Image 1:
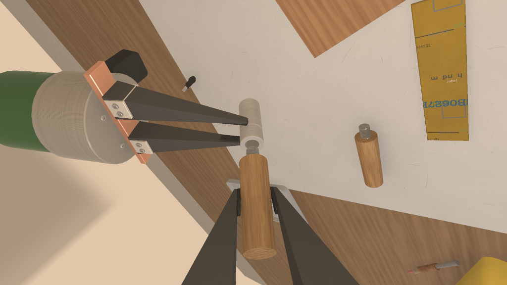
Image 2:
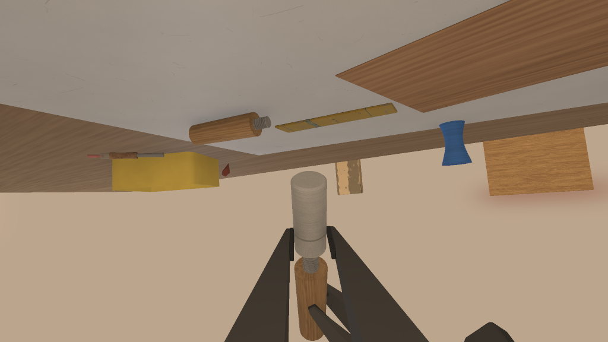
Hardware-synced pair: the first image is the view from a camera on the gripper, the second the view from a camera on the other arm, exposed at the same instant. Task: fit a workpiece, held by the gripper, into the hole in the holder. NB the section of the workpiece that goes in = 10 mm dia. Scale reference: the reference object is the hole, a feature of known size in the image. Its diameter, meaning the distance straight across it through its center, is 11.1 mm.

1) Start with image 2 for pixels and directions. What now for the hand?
It's lined up and straight, so guide it straight in.

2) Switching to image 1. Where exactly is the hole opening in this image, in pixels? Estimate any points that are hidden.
(252, 144)

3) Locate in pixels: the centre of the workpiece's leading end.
(252, 150)

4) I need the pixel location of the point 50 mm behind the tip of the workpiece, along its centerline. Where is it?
(256, 210)

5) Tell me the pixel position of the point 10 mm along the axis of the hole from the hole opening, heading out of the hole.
(252, 154)

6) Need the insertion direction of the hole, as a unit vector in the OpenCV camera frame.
[-0.06, -0.74, 0.67]

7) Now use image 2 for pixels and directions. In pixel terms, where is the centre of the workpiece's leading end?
(310, 253)

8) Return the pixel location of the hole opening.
(310, 246)

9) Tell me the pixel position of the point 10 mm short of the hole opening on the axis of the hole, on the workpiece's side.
(310, 258)

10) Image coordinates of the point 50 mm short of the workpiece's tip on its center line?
(311, 305)

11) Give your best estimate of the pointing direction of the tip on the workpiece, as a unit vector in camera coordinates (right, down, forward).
[-0.03, -0.86, -0.52]

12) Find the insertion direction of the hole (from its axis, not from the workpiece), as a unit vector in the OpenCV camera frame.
[-0.03, -0.86, -0.52]

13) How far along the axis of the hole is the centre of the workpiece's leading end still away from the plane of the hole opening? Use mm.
5.7 mm

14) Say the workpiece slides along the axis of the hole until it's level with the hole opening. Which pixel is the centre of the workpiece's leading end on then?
(310, 246)

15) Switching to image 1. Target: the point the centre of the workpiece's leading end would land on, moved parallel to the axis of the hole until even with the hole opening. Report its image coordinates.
(252, 144)
